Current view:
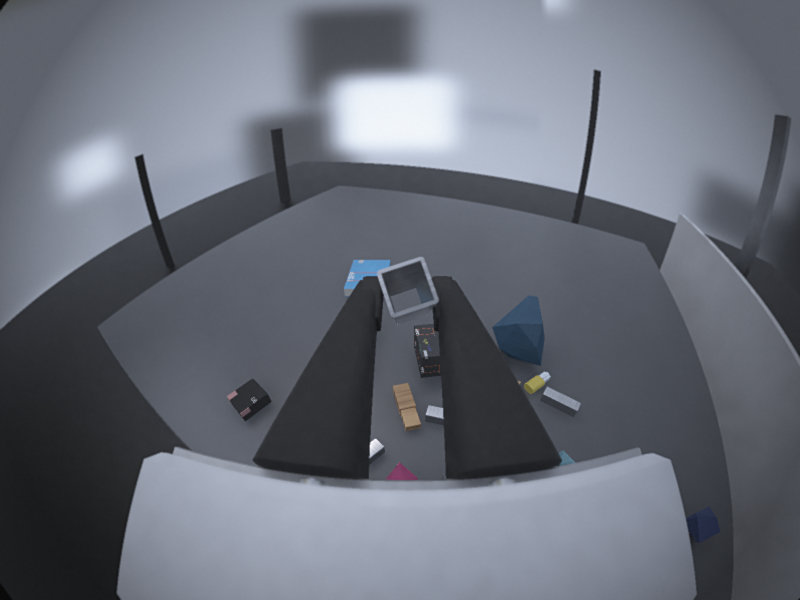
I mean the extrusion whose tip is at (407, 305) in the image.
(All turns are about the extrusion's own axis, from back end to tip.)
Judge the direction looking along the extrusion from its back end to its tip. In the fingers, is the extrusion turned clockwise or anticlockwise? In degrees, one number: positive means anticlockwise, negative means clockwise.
18.7
